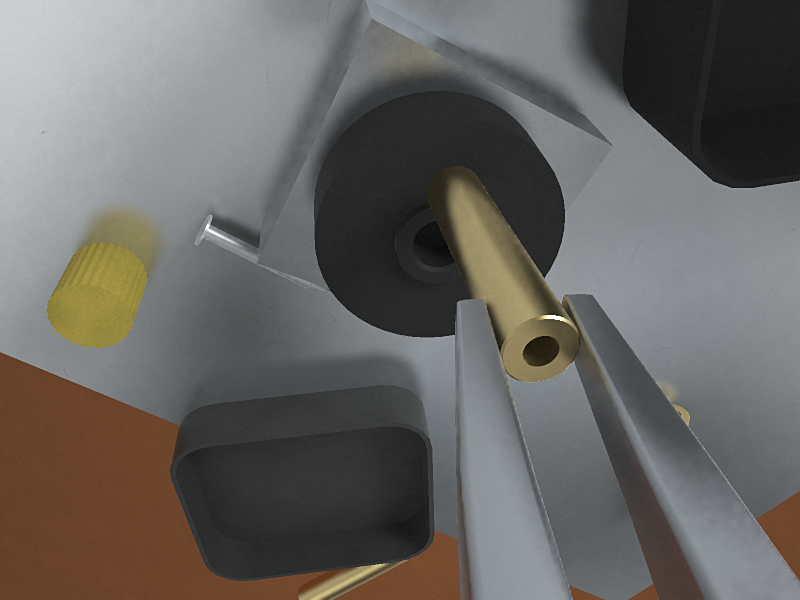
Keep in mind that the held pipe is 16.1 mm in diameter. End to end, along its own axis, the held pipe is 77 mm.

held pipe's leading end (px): [454, 192]
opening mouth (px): [441, 246]
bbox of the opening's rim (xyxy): [413, 221, 468, 269]
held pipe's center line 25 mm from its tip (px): [475, 230]
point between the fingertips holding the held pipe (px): [522, 308]
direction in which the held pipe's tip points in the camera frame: [-0.15, -0.54, 0.83]
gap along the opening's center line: 8.5 mm
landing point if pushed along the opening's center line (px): [449, 179]
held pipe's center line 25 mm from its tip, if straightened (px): [471, 236]
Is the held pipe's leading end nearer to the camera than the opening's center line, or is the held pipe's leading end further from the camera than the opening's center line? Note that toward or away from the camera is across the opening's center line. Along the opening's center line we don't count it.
nearer
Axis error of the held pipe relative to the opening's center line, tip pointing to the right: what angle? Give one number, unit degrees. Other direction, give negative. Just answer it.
-3.2
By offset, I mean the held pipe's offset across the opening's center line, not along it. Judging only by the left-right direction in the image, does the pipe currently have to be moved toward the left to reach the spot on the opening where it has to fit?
Yes
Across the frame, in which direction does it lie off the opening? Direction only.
right
